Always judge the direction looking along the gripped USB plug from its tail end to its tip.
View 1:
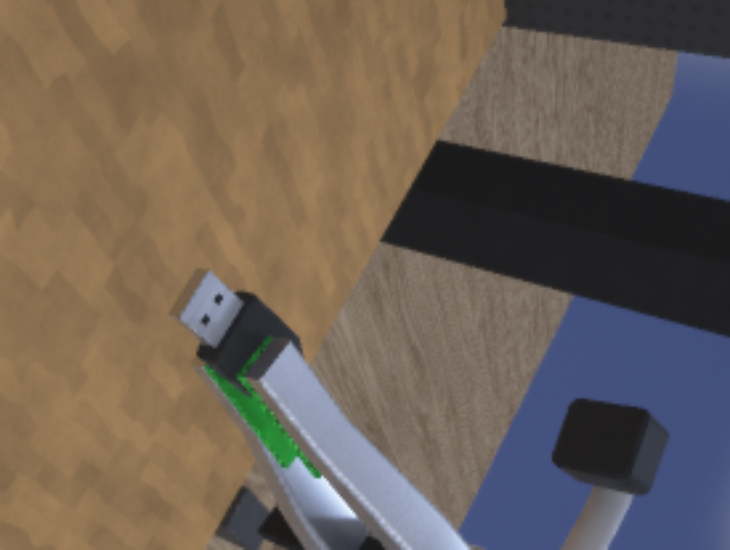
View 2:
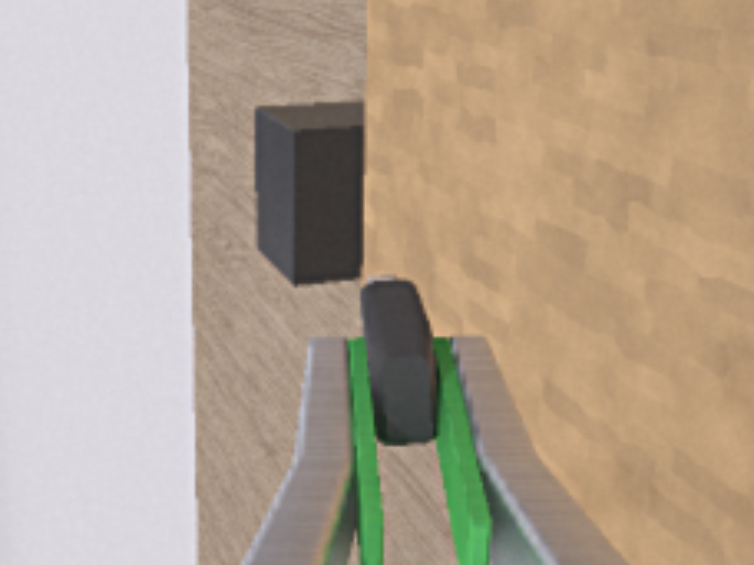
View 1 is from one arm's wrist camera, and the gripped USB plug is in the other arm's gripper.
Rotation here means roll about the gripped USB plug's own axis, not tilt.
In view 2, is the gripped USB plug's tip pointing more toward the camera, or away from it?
Away

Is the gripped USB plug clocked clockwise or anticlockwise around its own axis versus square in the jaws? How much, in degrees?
4.3 deg anticlockwise
